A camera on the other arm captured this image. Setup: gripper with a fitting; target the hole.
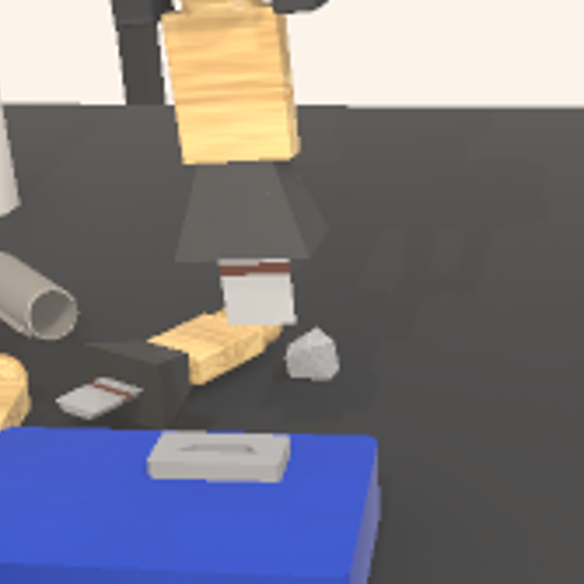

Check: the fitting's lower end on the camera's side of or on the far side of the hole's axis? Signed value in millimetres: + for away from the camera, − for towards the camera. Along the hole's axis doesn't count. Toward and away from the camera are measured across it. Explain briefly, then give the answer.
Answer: Bottom at (263, 322), hole at (219, 447)
Gap along the axis ≈ 20.8 mm
Pushed straight in, it lands at (269, 404)
Its miss has a component of 39.4 px away from the camera
Scale that way ≈ 1.88 px/mm
Offset = 39.4 / 1.88 = 21.0 mm
Final answer: 21.0

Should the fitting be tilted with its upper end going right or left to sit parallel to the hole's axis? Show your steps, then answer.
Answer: Bottom at (263, 322)
50 mm back along its center line: (233, 95)
If it were straight, that would be at (246, 94)
The difference has a component of 12.8 px left
At about 4.79 px/mm, that's 12.8 / 4.79 = 2.7 mm
Its upper end leans asin(2.7 / 50) = 3° that way, so its bottom points right
Final answer: Right

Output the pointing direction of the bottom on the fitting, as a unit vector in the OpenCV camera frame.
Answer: [0.10, 0.85, 0.52]

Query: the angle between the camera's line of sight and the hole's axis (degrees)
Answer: 63°

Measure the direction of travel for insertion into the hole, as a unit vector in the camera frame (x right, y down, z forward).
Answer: [0.05, 0.84, 0.53]
